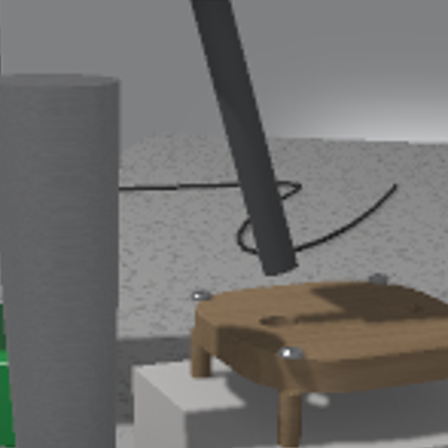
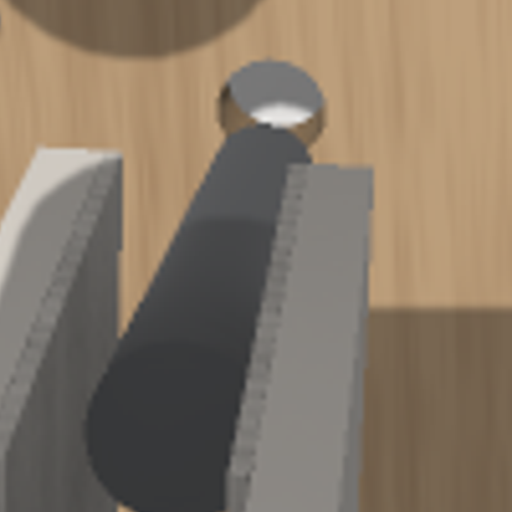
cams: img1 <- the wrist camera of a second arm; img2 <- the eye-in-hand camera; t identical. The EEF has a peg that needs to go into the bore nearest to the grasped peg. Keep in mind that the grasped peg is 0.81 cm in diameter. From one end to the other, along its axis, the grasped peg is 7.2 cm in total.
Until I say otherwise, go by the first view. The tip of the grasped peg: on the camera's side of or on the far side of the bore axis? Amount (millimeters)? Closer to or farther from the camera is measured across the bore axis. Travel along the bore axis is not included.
Far side, 0.5 mm
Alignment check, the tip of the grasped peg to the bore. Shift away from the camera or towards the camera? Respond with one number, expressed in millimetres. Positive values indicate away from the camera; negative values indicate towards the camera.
-0.5
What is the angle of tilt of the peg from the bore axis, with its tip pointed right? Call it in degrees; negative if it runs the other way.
15.4
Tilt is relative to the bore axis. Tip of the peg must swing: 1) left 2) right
1
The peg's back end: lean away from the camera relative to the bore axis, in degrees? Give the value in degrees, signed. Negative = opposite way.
-3.9
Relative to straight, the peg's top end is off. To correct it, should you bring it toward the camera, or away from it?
away
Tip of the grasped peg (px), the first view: [280, 269]
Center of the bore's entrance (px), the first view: [279, 321]
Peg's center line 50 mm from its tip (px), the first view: [222, 46]
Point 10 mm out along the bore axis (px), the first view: [280, 278]
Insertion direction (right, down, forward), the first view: [-0.02, 0.94, 0.34]
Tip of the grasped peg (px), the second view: [262, 174]
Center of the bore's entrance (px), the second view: [271, 111]
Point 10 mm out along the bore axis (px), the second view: [260, 160]
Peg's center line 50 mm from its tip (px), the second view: [214, 318]
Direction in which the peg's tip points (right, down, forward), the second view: [0.01, 0.00, 1.00]
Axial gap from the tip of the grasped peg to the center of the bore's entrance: 12.0 mm
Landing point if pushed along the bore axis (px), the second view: [276, 114]
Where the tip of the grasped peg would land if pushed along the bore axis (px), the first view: [279, 321]
